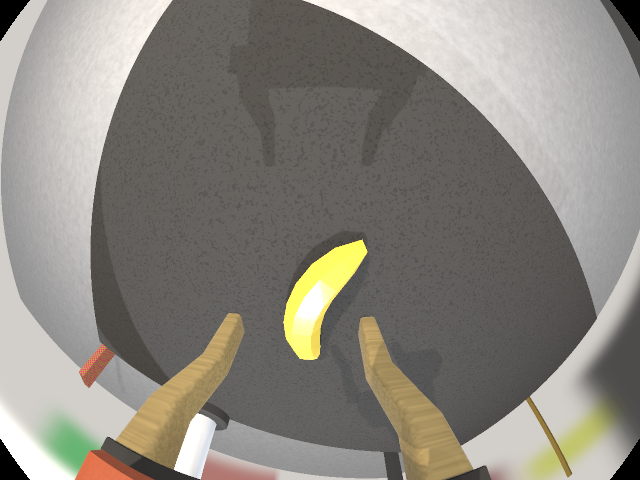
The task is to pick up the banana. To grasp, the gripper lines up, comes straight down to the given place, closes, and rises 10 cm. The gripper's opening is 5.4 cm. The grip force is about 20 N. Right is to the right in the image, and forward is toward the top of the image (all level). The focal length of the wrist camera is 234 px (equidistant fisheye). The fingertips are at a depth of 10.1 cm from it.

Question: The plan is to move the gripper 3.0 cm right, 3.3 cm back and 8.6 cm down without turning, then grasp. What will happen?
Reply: A finger hits the banana on the way in.

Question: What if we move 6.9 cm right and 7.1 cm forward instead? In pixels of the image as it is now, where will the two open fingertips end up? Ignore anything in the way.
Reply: [412, 165] and [517, 180]

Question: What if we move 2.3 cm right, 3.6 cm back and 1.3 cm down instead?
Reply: [297, 356] and [388, 354]

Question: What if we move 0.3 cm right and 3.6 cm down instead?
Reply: [265, 285] and [356, 286]

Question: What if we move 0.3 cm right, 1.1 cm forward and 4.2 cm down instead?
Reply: [264, 263] and [355, 264]
